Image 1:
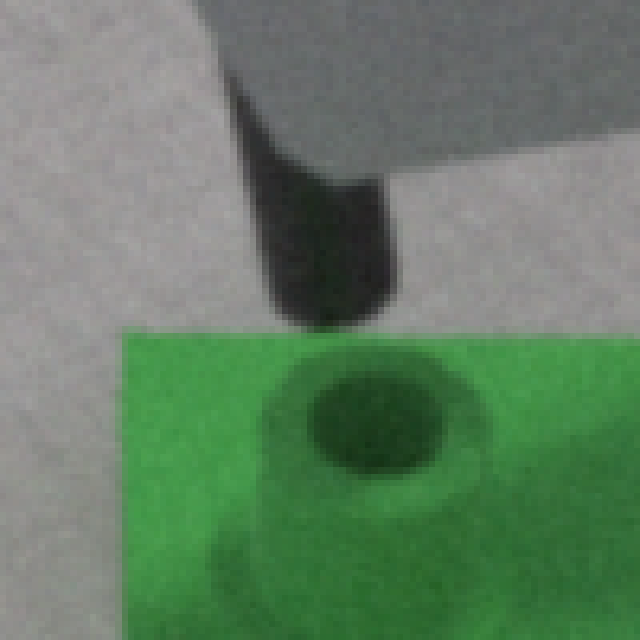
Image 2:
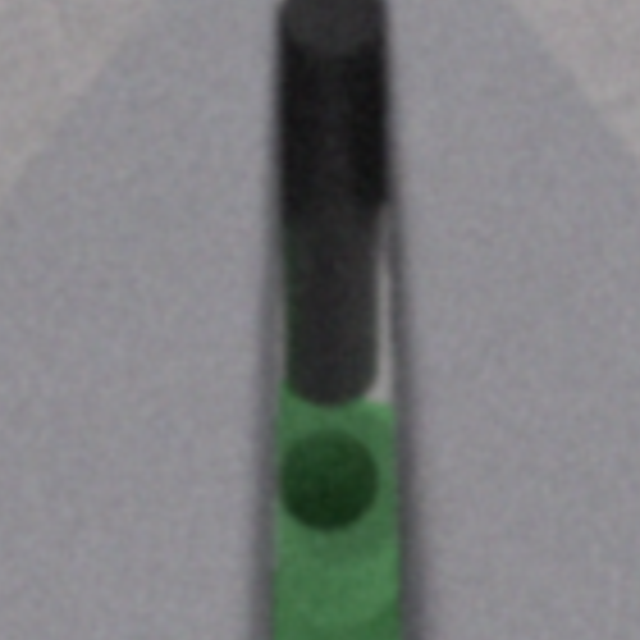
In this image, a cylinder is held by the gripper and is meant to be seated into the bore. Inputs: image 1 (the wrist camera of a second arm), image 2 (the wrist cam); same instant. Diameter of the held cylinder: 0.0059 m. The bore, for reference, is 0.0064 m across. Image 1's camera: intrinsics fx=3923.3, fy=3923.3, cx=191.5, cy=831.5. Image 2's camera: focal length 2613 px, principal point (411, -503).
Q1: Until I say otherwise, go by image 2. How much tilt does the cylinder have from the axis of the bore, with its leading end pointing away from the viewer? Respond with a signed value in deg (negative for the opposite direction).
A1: -11
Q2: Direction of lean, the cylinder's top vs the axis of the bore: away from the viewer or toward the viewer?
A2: Away
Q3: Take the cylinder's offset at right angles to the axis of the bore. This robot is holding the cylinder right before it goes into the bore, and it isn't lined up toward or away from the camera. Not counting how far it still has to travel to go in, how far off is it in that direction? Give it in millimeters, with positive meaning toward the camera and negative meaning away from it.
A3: -3 mm
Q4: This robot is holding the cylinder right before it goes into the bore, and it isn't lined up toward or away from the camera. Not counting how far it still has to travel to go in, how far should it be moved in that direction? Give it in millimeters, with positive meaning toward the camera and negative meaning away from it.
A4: +3 mm
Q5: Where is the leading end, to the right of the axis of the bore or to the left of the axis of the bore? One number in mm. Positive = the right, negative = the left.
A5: 0
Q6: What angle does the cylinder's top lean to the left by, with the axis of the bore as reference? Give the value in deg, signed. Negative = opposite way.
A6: -1
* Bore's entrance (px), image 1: (378, 424)
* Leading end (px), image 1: (334, 284)
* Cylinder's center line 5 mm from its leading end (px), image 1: (319, 207)
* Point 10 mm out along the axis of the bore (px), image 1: (395, 272)
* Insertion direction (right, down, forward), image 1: [-0.04, 0.58, 0.82]
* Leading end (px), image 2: (330, 368)
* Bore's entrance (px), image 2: (327, 480)
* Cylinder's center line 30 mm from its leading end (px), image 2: (332, 17)
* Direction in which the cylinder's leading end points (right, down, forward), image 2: [-0.02, 0.81, 0.58]
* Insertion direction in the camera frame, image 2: [-0.02, 0.68, 0.73]
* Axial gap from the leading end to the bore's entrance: 10 mm
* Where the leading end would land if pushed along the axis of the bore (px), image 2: (331, 437)
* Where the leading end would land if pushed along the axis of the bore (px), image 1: (320, 430)
